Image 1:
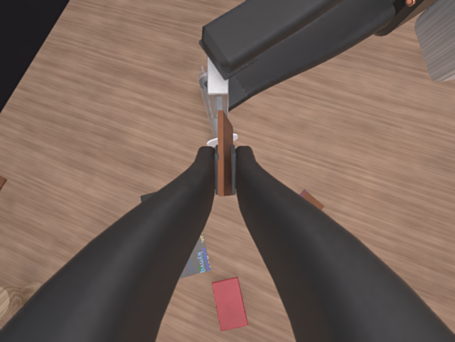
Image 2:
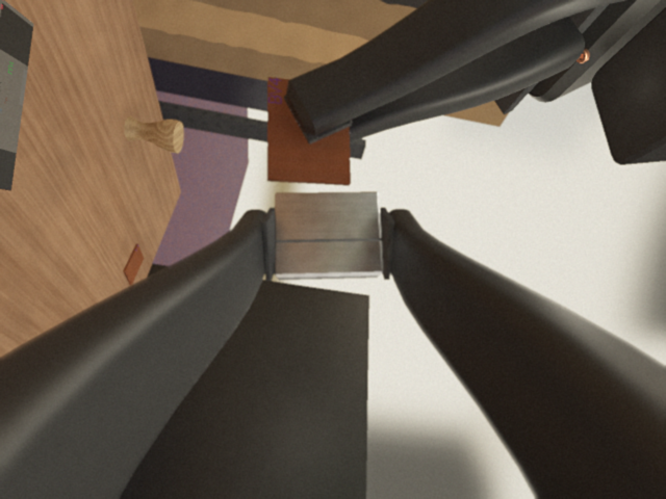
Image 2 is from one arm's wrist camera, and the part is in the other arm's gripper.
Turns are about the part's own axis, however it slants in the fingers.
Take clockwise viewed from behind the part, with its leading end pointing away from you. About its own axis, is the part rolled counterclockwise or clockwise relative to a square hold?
Counterclockwise

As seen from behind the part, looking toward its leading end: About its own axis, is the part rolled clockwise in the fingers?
No
